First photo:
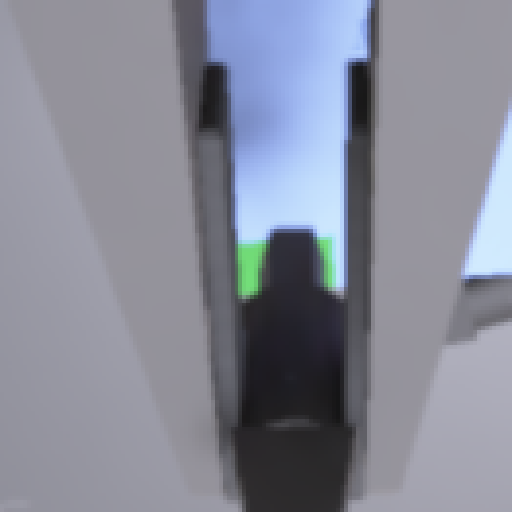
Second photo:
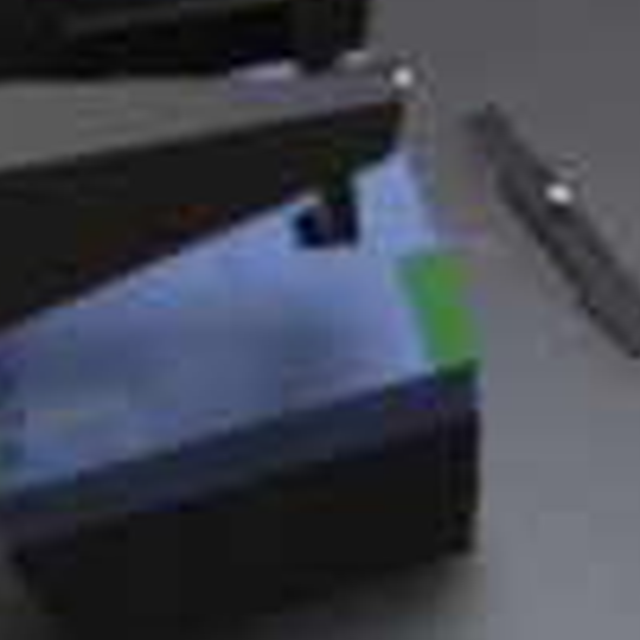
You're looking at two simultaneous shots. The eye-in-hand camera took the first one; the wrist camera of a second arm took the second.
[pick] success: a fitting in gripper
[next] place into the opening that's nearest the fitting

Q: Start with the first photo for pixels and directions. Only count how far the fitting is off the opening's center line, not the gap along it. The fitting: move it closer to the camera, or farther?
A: Closer
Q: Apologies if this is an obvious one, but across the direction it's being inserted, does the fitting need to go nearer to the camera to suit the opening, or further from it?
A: nearer
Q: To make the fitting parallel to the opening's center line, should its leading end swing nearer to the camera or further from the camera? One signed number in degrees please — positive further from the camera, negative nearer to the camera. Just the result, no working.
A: -1
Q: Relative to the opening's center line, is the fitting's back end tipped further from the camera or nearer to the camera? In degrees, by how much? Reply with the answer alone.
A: 1 degree nearer
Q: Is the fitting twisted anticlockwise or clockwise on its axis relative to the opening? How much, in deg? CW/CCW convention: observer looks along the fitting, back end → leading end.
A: 3 degrees clockwise
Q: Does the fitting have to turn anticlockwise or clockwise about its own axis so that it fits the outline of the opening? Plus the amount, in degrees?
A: 3 degrees anticlockwise
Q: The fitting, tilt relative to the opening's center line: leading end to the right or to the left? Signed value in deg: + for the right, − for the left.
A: 0
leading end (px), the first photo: [292, 244]
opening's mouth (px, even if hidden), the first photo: [398, 142]
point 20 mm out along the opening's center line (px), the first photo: [411, 235]
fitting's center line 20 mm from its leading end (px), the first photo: [293, 352]
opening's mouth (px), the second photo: [309, 229]
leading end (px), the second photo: [341, 227]
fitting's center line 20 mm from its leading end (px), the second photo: [326, 115]
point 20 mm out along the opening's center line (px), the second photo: [295, 128]
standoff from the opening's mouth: 16 mm
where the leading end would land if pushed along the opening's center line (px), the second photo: [349, 301]
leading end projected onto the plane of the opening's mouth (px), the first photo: [291, 171]
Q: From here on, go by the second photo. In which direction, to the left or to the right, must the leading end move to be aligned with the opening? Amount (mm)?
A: 3 mm left
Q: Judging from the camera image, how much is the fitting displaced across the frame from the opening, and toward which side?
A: 3 mm toward the right
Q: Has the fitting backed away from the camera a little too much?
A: No
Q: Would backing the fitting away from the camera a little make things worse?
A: No
